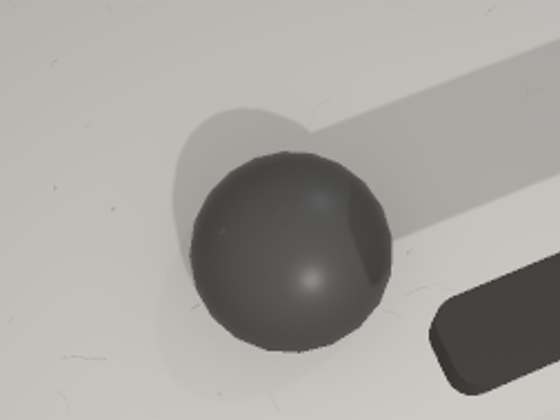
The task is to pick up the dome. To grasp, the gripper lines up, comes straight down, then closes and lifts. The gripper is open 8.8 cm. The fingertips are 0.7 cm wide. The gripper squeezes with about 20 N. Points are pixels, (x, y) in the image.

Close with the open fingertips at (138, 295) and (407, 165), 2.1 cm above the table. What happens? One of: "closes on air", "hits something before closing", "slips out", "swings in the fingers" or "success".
slips out
